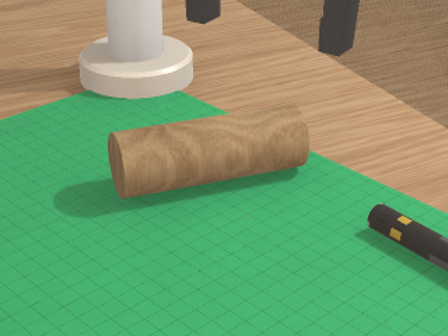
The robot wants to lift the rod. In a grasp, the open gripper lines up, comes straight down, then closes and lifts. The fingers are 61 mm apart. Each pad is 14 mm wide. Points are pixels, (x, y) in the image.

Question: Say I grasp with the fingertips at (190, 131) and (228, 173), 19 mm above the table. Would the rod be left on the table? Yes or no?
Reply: No
